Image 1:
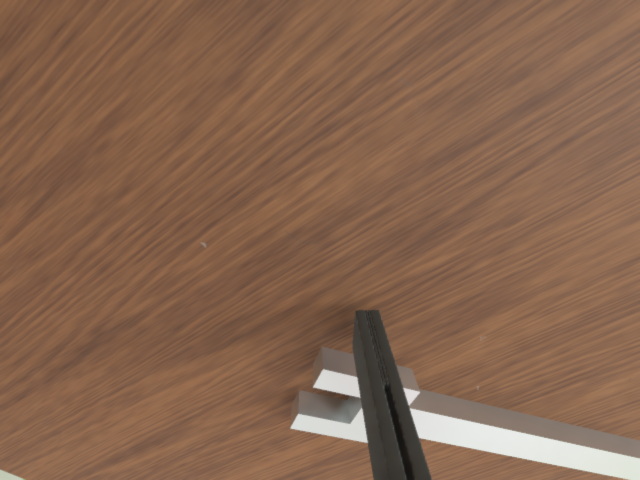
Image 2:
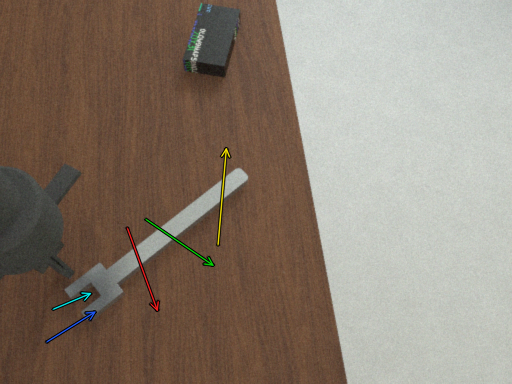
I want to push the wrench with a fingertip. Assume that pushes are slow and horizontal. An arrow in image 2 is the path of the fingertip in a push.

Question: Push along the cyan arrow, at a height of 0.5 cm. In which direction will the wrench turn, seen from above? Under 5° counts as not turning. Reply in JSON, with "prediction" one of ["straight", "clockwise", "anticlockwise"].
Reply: {"prediction": "straight"}
